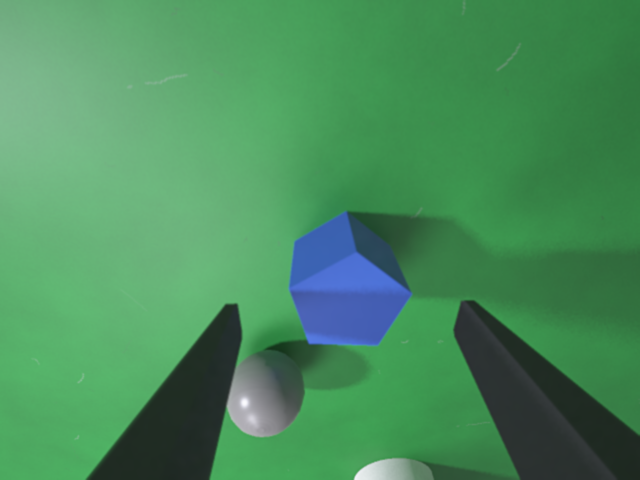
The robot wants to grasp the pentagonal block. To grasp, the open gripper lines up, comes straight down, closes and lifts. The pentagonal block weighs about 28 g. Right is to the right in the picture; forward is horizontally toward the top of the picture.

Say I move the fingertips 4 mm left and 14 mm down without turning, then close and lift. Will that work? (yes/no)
yes

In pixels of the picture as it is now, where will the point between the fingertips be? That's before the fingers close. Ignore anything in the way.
(333, 289)
